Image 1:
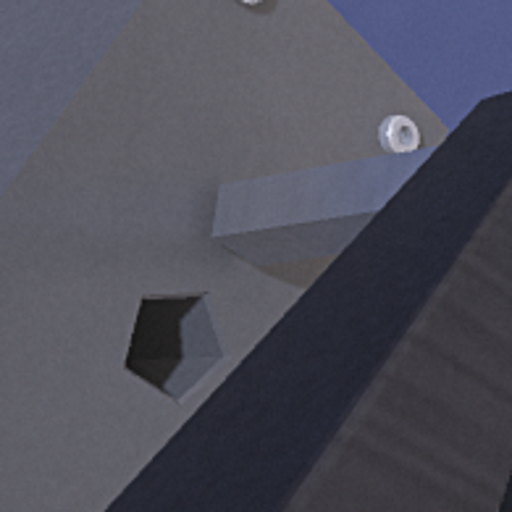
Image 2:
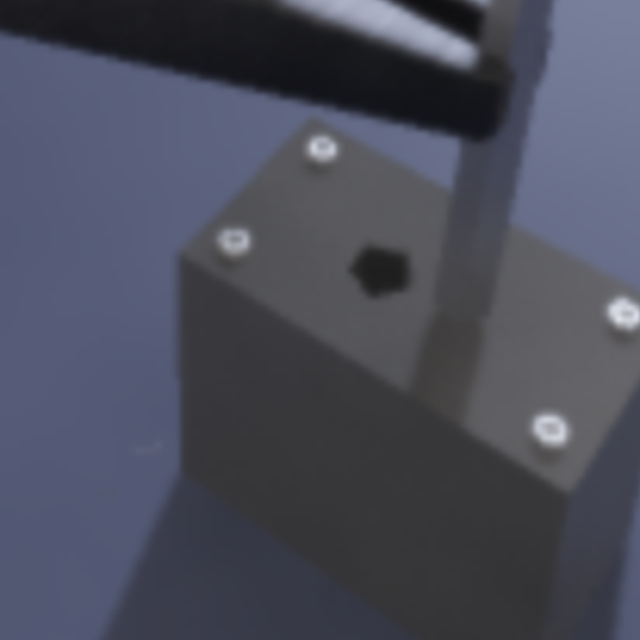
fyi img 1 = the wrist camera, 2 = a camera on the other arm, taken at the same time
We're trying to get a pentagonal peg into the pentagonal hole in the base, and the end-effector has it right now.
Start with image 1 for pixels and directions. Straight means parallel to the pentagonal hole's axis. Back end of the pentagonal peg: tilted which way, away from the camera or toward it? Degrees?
Toward the camera, 6°

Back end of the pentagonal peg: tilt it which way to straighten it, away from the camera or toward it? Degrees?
Away from the camera, 6°

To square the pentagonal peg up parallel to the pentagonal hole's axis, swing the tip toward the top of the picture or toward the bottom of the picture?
Up

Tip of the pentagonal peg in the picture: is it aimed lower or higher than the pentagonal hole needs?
lower

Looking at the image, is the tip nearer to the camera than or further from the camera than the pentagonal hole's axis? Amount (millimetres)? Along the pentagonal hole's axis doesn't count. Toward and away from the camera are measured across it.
6.3 mm further

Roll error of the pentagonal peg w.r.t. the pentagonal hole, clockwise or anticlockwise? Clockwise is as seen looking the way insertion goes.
Anticlockwise

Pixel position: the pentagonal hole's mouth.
(178,343)

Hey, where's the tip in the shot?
(251,220)

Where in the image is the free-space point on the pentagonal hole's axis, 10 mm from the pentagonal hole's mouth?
(279,339)

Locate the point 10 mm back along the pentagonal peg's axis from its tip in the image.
(338,206)

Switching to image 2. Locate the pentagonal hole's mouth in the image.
(380,269)

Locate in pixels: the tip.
(462,302)

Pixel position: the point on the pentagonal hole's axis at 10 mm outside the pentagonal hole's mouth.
(385,217)

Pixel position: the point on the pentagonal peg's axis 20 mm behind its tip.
(485,182)

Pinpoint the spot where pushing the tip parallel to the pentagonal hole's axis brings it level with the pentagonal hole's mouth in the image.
(461,308)

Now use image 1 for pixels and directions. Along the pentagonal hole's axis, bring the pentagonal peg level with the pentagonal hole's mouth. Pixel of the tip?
(238,221)

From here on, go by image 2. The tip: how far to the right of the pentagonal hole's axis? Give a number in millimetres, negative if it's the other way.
11.1

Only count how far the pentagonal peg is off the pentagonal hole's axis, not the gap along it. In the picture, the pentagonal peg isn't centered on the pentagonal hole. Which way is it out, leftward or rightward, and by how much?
Rightward, 11.1 mm

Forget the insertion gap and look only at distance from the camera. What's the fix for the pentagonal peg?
Move it away from the camera.
